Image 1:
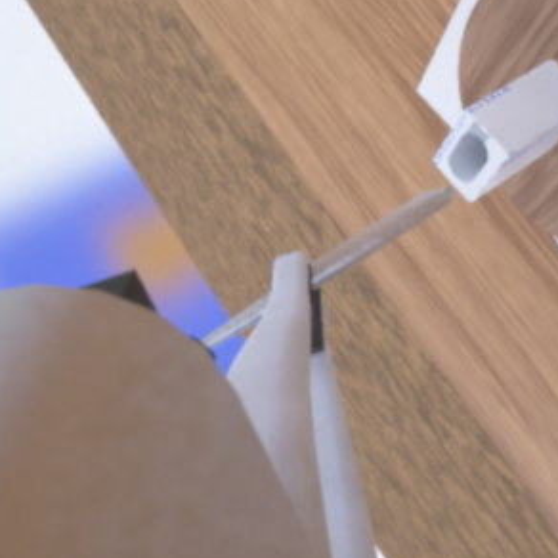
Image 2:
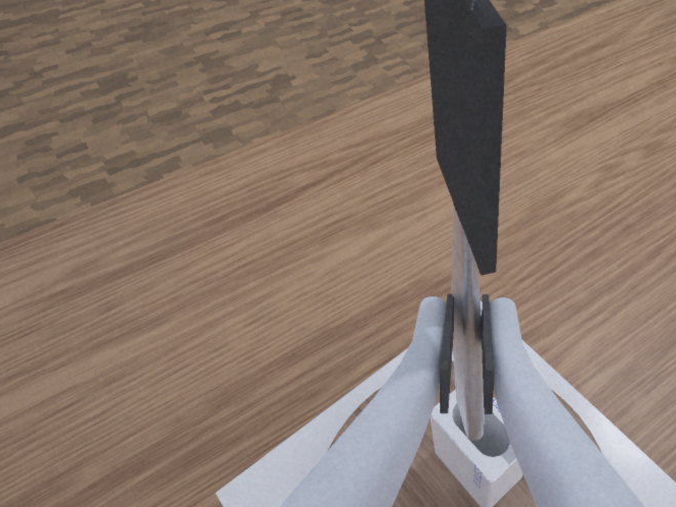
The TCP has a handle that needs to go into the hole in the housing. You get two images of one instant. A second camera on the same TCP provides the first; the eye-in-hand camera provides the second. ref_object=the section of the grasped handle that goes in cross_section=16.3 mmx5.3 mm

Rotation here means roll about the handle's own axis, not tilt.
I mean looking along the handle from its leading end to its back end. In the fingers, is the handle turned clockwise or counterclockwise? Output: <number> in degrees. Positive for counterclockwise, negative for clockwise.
-16.3
